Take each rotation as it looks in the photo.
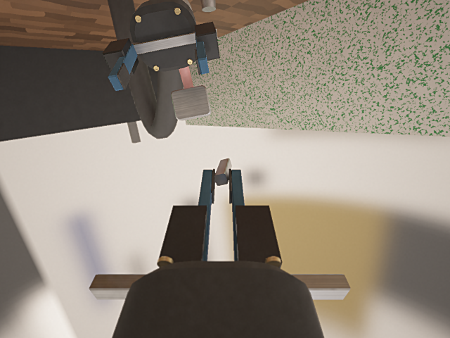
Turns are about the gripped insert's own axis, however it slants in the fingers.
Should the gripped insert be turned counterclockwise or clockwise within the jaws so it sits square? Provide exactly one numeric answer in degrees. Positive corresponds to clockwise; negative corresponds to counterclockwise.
17.6

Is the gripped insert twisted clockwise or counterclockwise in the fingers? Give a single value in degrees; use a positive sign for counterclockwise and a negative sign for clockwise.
17.6

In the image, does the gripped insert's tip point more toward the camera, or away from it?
away
